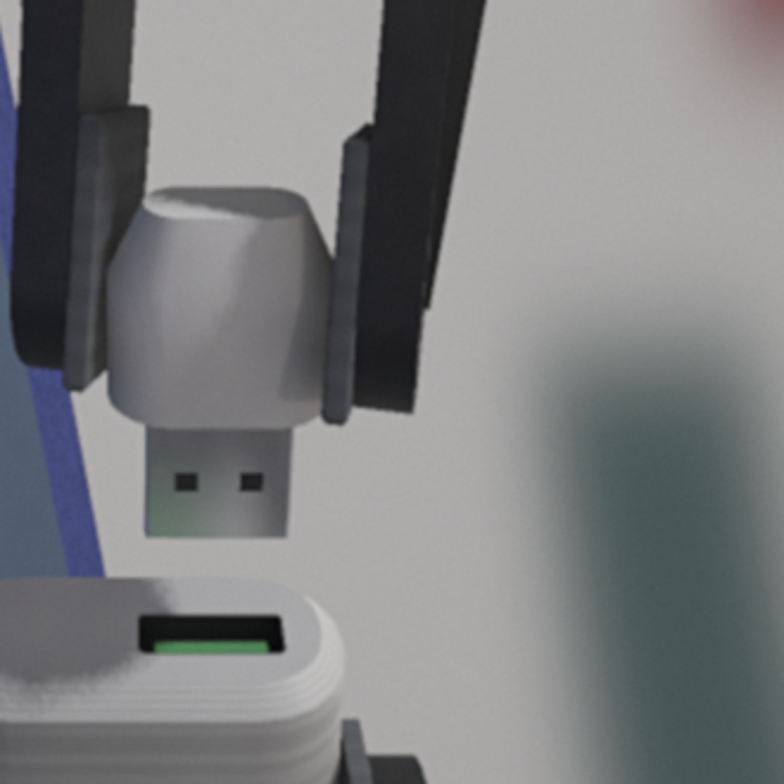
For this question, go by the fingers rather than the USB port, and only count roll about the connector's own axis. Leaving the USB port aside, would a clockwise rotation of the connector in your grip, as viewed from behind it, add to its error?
No
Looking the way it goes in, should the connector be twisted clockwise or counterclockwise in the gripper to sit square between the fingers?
It should be twisted clockwise in the gripper.
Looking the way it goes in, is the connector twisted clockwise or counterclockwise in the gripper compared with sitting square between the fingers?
It's twisted counterclockwise in the gripper.
